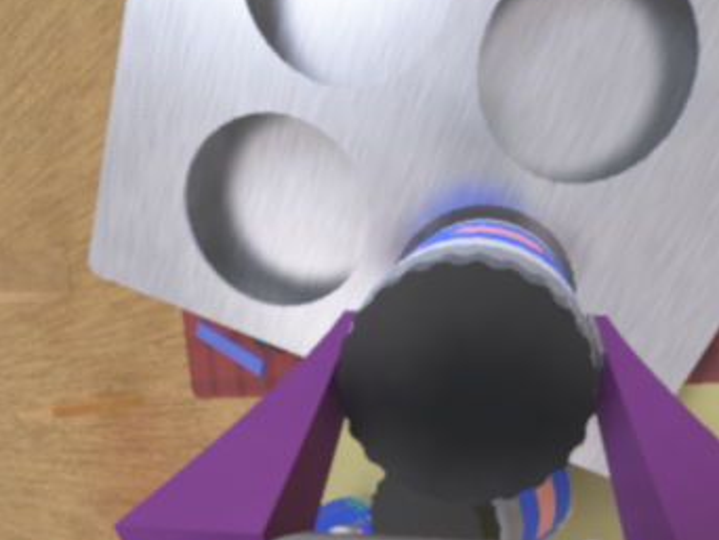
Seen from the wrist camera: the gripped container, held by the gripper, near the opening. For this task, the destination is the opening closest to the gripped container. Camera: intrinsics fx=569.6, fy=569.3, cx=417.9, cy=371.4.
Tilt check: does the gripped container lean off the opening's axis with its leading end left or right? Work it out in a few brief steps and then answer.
Leading end at (481,305)
50 mm back along its center line: (472,346)
If it were straight, that would be at (483,356)
The difference has a component of 10.0 px left
At about 3.71 px/mm, that's 10.0 / 3.71 = 2.7 mm
Its tail end leans asin(2.7 / 50) = 3° that way, so its leading end points right
Final answer: right

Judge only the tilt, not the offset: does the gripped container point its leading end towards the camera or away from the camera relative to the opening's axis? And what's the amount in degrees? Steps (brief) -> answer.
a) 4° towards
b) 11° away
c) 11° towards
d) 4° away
Leading end at (481,305)
50 mm back along its center line: (472,346)
If it were straight, that would be at (483,356)
The difference has a component of 10.8 px towards the camera
At about 3.45 px/mm, that's 10.8 / 3.45 = 3.1 mm
Its tail end leans asin(3.1 / 50) = 4° that way, so its leading end points away from the camera
Final answer: d
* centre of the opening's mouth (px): (481,300)
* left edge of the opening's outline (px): (390,303)
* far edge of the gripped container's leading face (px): (483,378)
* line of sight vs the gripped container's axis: 13°
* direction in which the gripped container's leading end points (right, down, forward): [0.15, -0.33, 0.93]

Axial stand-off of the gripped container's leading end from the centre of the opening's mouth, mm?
Hard to tell from this far: about 5 to 27 mm. A closer look would help.
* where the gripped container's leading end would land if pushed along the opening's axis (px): (481,297)
